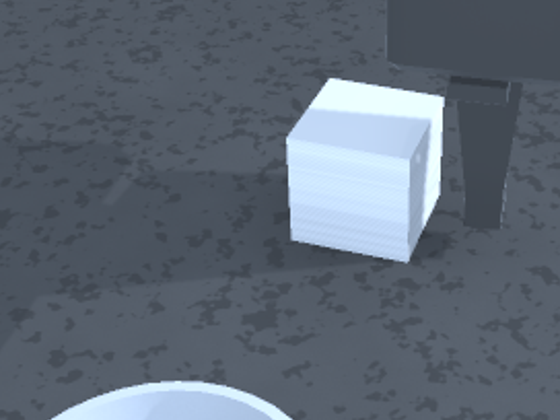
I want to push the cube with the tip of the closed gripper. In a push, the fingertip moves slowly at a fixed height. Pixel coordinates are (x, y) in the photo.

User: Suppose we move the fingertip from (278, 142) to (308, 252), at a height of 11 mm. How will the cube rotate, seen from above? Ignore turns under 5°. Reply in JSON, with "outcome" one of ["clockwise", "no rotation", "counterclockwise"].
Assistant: {"outcome": "counterclockwise"}
